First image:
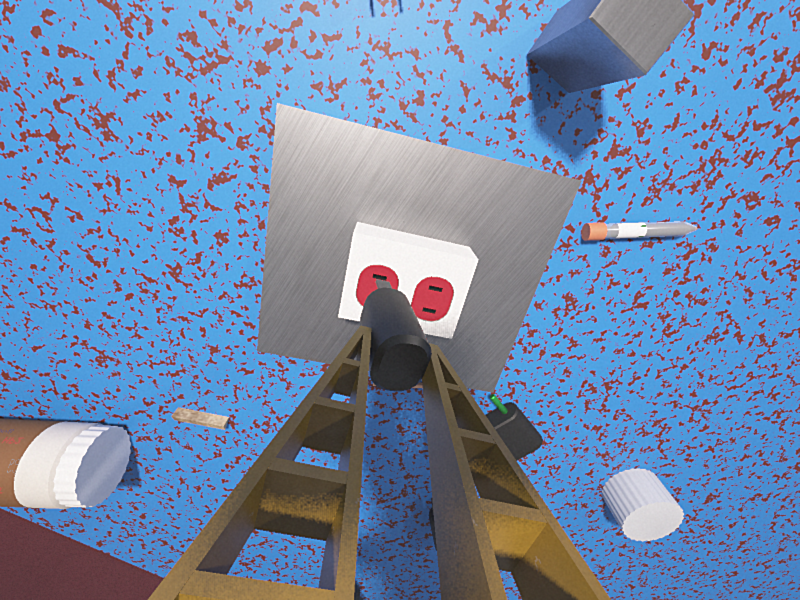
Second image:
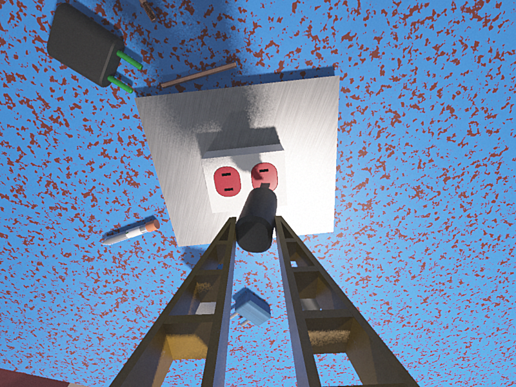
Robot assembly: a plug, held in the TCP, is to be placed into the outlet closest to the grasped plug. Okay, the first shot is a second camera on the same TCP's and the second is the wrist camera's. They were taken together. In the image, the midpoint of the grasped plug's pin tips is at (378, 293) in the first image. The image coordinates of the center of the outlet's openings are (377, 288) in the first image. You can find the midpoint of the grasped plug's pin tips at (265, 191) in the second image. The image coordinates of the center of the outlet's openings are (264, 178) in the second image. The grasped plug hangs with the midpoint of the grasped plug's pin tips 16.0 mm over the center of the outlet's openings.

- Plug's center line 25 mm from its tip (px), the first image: (387, 320)
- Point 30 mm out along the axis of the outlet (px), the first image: (375, 315)
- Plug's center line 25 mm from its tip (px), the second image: (261, 208)
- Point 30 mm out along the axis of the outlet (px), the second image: (266, 194)
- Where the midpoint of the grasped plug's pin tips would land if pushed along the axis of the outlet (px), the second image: (264, 183)
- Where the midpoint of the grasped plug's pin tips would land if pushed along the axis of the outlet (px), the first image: (379, 281)

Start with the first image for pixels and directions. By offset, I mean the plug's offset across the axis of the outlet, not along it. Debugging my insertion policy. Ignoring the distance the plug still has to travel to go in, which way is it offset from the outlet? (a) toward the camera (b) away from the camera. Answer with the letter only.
a

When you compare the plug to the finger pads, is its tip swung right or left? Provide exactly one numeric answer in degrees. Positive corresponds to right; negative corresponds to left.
-10

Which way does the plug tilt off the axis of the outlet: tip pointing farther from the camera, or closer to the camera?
Closer

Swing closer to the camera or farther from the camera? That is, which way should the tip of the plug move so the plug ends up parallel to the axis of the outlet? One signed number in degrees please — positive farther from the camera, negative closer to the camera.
2

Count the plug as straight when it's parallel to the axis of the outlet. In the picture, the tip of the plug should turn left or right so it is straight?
right
